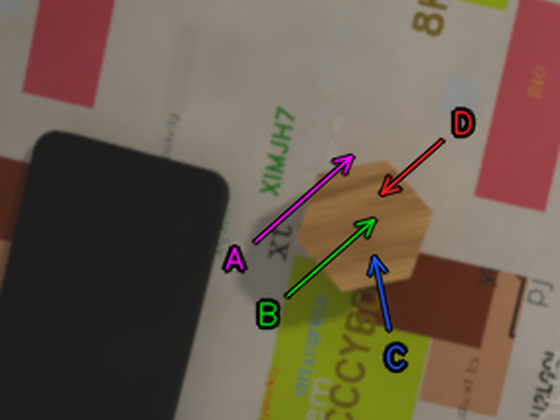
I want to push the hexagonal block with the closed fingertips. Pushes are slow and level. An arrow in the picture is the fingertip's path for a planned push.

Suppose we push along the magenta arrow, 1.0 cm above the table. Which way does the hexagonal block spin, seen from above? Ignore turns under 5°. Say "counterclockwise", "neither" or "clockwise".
clockwise
